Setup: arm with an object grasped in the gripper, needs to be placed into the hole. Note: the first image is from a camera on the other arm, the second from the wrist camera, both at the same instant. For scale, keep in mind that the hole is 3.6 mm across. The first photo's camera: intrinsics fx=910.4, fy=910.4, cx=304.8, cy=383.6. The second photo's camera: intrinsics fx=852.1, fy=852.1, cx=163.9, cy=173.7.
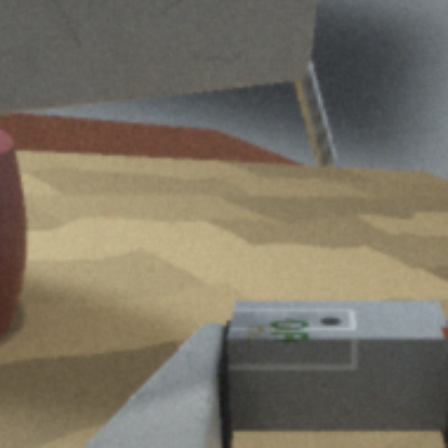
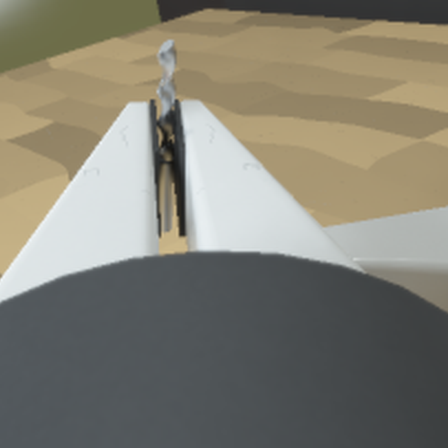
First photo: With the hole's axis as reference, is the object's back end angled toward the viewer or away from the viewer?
toward

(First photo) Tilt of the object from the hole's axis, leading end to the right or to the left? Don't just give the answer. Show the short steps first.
Leading end at (327, 162)
10 mm back along its center line: (310, 100)
If it were straight, that would be at (327, 92)
The difference has a component of 17.3 px to the left
At about 7.0 px/mm, that's 17.3 / 7.0 = 2.5 mm
Its back end leans asin(2.5 / 10) = 14° that way, so its leading end points to the right
Final answer: right

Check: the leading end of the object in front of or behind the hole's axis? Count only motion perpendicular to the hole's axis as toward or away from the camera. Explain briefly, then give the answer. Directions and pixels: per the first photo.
The first photo: leading end at (327, 162), hole at (330, 321)
The second photo: leading end at (164, 226), hole at (199, 312)
Let g be the gap along the axis, d the offset away from the first photo's camera, and s the offset to the right in the first photo
s ≈ -0.9 mm
In the first photo it looks 23.6 mm out along the axis: 0.93 g + 0.37 d = 23.6
In the second photo it looks -2.6 mm across the axis (right is positive): -0.93 d + 0.38 s = -2.6
Solving: g = 24.4 mm, d = 2.4 mm
Final answer: behind

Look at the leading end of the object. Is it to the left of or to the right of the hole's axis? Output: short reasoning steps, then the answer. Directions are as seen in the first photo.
Leading end at (327, 162), hole at (330, 321)
Gap along the axis ≈ 24.4 mm
Pushed straight in, it lands at (325, 315)
Its miss has a component of 5.3 px to the left
Scale that way ≈ 6.29 px/mm
Offset = 5.3 / 6.29 = 0.8 mm
Final answer: left
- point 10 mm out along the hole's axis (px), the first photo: (331, 260)
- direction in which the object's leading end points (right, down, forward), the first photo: [0.25, 0.73, 0.64]
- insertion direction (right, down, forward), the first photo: [0.00, 0.90, 0.43]
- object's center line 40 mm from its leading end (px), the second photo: (166, 87)
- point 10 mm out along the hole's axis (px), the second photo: (190, 277)
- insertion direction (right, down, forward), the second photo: [0.20, 0.80, 0.56]
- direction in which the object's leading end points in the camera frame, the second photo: [-0.01, 0.61, 0.79]
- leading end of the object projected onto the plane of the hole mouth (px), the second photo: (187, 314)

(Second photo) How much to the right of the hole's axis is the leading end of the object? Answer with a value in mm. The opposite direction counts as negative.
-2.6

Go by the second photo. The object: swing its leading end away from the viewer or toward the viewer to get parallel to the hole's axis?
toward
